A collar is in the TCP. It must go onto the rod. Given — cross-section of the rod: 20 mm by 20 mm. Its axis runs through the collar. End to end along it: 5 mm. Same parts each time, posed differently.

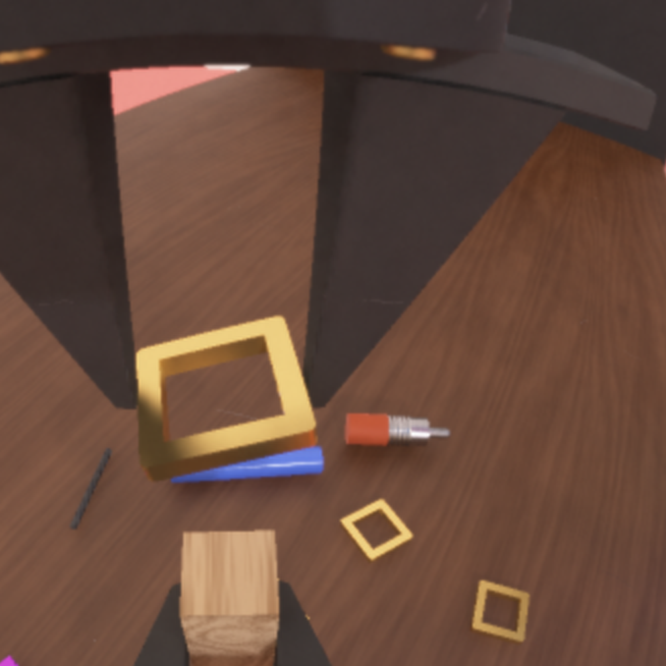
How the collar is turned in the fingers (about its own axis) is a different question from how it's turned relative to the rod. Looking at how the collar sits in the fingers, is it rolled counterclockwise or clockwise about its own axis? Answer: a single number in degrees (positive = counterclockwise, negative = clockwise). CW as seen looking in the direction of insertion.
6.6

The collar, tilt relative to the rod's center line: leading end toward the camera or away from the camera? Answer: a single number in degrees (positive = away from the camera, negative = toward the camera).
2.7

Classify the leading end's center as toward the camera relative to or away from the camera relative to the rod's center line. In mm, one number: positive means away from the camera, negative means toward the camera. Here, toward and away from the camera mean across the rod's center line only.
16.9

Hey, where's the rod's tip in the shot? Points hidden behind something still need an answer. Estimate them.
[229, 571]

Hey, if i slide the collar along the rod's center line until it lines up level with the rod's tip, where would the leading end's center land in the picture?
[228, 505]

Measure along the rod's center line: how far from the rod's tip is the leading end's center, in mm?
32.8 mm

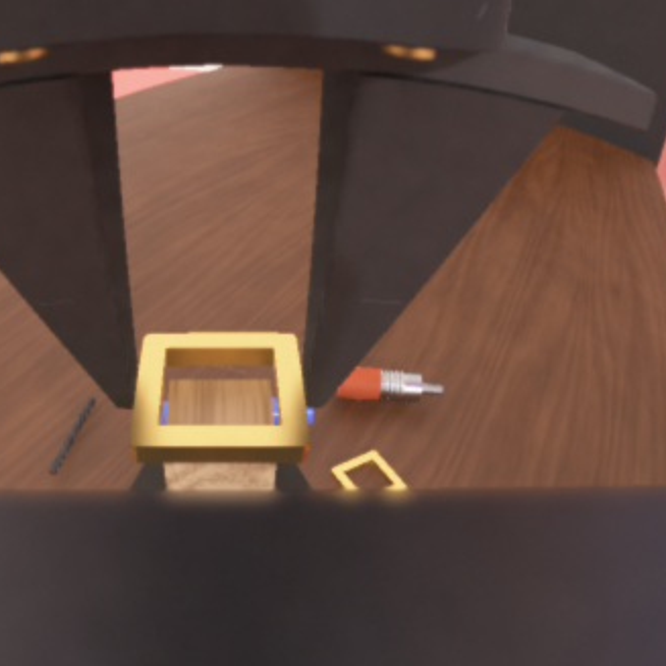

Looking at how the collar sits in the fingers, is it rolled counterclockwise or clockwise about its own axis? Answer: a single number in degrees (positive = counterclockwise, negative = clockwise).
0.0

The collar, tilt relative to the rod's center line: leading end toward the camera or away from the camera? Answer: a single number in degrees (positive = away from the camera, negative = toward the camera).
0.0

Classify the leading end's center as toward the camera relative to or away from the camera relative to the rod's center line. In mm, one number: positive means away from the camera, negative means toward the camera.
0.0

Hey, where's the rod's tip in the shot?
[220, 415]

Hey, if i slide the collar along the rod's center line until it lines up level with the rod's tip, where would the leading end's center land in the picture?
[220, 415]

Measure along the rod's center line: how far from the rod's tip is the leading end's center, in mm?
3.3 mm

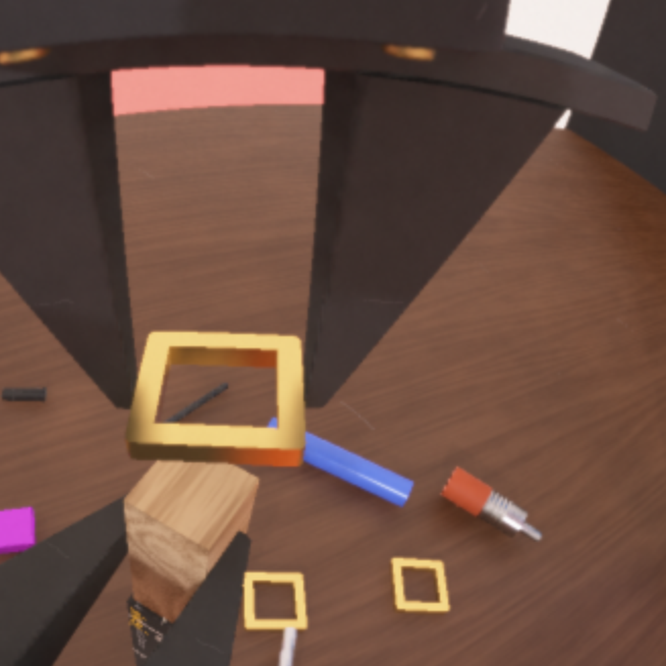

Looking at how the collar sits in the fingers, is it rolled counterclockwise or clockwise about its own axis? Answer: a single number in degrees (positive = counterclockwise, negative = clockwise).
-3.5

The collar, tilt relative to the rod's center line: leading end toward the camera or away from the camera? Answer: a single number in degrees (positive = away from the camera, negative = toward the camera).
-2.7

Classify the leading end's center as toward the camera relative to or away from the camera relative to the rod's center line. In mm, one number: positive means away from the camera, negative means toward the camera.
6.3

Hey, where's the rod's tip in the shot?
[192, 489]

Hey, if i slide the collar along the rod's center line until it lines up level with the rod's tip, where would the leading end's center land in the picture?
[212, 466]

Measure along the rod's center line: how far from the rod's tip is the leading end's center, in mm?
19.5 mm

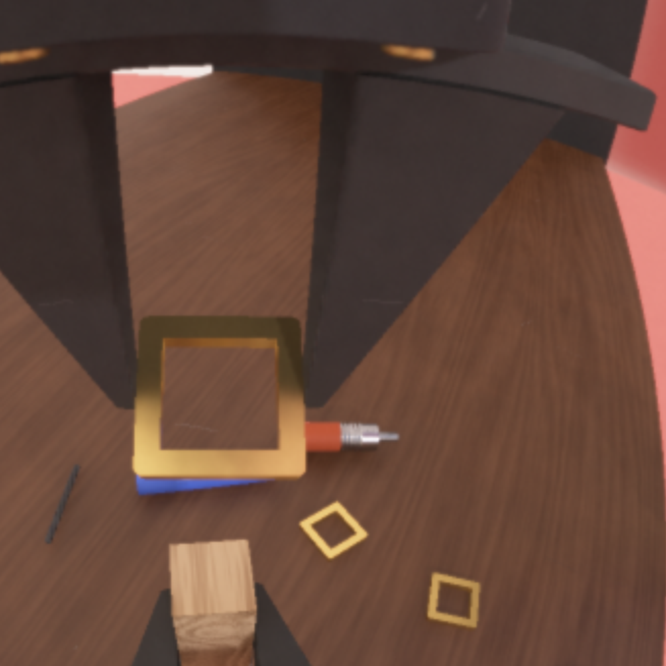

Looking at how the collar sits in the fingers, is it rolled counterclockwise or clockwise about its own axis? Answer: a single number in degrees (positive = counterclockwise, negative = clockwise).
-0.2

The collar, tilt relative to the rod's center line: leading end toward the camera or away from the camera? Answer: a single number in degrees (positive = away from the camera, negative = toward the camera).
29.5

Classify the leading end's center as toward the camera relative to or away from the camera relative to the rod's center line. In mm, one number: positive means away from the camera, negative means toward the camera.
8.0

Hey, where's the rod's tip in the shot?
[211, 576]

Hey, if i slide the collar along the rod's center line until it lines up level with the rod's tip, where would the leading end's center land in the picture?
[220, 548]

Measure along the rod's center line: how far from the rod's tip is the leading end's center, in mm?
52.1 mm
